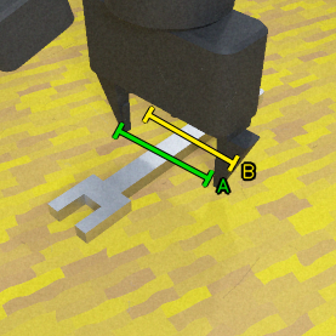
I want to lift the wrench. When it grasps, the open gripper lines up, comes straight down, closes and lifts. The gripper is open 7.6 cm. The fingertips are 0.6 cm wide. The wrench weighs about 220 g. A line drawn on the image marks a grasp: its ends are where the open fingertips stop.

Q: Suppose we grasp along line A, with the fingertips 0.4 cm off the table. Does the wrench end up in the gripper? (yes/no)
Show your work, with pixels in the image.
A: Open fingertips: (118, 130) and (208, 178)
Way in: clear.
The fingers overlap it by 0.5 cm from their tips.
Width at the pads: 1.4 cm
Once gripped, the pads press on it head-on.
Weight: about 220 g
Center of mass: (166, 154), 0.1 cm horizontally from the middle of where it's gripped
The pads can hold that.
Answer: yes
